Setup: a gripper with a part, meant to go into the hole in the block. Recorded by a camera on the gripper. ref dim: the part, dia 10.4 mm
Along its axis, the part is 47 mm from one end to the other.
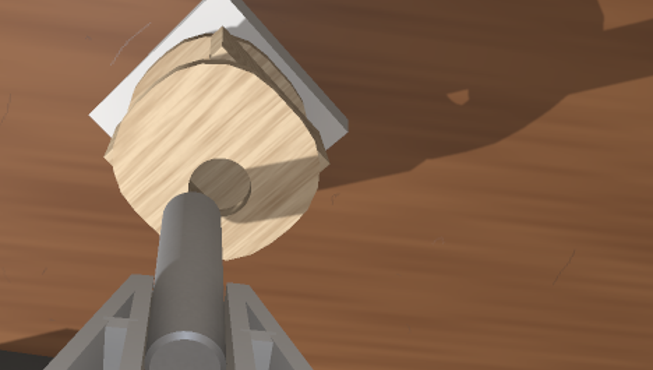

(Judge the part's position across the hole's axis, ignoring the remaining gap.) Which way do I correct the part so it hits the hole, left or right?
right
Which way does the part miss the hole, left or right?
left
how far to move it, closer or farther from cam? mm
closer, 3.8 mm
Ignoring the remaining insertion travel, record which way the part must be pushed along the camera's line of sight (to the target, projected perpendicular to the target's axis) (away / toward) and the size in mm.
Toward, 3.8 mm
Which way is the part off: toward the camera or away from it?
Away from the camera, 3.8 mm.
